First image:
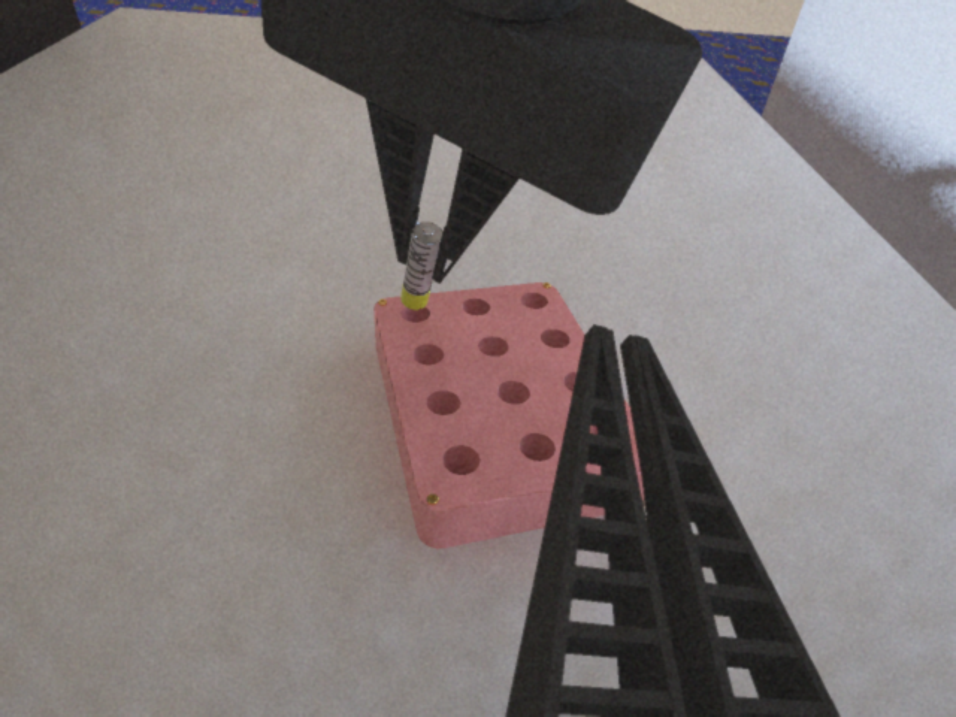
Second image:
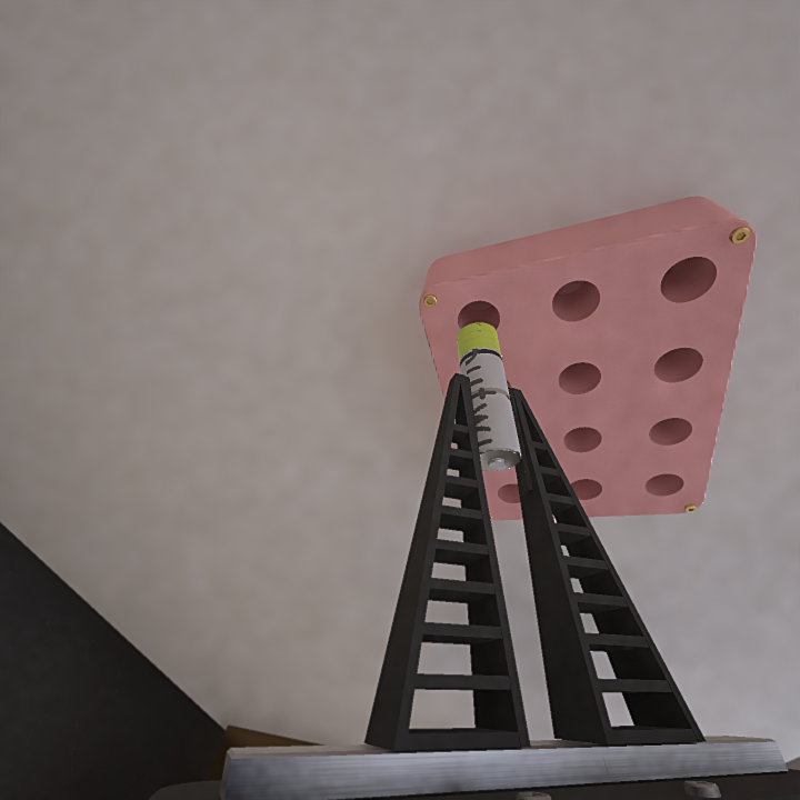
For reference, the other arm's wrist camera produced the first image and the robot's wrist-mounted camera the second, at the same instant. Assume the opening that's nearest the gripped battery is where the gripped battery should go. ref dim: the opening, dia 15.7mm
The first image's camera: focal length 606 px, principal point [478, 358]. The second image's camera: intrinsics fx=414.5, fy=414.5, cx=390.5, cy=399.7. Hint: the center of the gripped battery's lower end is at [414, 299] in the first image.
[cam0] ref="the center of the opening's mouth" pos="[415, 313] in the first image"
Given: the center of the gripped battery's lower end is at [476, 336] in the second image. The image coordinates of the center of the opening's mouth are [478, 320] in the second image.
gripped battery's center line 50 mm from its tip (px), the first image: [428, 232]
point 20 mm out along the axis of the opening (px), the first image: [415, 282]
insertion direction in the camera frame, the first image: [-0.07, 0.74, 0.66]
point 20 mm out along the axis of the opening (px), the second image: [478, 348]
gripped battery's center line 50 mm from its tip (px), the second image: [496, 461]
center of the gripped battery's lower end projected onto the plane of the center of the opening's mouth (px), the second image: [476, 322]
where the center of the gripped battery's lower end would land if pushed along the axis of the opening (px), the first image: [414, 314]

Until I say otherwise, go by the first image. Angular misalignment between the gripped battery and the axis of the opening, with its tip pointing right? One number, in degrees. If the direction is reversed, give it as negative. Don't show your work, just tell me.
-7

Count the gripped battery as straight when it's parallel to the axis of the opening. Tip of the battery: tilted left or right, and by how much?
Left by 7°

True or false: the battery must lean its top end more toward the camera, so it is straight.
False

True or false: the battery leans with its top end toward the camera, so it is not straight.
True

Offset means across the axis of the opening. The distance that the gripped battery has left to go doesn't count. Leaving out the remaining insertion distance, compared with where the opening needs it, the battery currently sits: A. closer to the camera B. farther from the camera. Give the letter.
A

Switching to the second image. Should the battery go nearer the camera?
Yes

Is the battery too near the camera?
No
